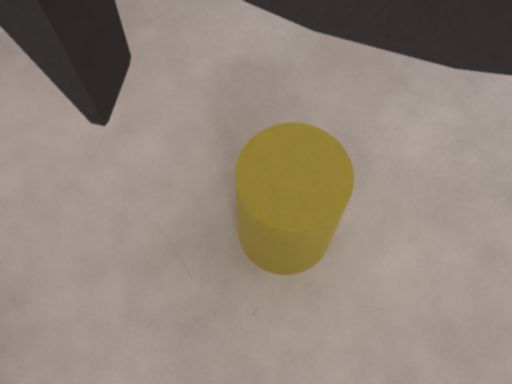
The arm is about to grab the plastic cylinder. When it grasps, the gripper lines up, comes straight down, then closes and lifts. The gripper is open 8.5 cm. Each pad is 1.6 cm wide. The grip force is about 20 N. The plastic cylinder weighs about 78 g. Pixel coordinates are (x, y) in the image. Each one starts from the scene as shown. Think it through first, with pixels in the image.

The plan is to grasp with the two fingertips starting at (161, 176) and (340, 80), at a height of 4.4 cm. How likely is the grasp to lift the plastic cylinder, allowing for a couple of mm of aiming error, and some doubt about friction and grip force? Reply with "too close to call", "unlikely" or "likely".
Way in: clear.
Between the pads: nothing. They close 0.3 cm to the side of it.
Answer: unlikely

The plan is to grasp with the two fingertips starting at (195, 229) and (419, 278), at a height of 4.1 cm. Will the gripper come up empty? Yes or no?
Way in: clear.
The fingers overlap it by 1.9 cm from their tips.
They meet a corner or a slope.
That's too steep for friction to hold.
Answer: Yes
